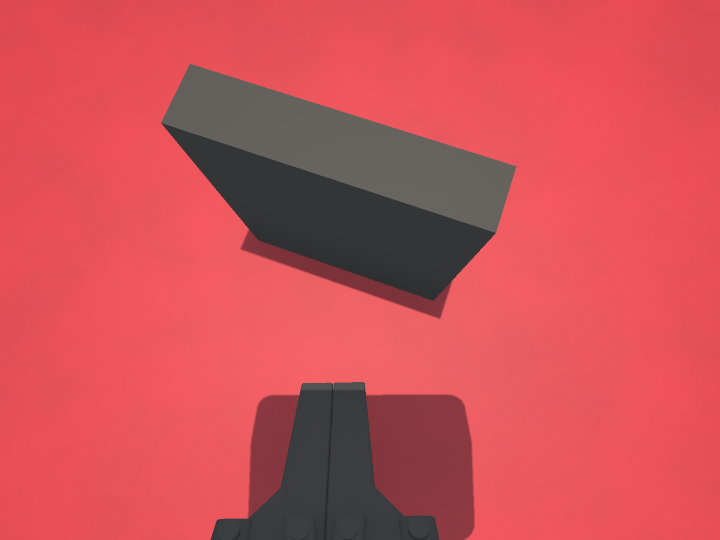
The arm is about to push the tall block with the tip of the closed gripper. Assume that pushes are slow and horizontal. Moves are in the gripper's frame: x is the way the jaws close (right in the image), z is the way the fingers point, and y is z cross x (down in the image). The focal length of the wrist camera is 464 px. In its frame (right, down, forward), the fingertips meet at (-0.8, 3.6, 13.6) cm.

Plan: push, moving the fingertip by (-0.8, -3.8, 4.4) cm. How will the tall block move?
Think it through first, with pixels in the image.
The push goes from (334, 393) to (307, 206).
In the image, it goes mostly up.
The center of mass is at (345, 215). Projected to the push's height, it's at (349, 242).
The push's line passes left of the center of mass.
Pushing up, left of the center of mass, turns it clockwise.
Answer: It slides, and turns clockwise by about 25° (seen from above).
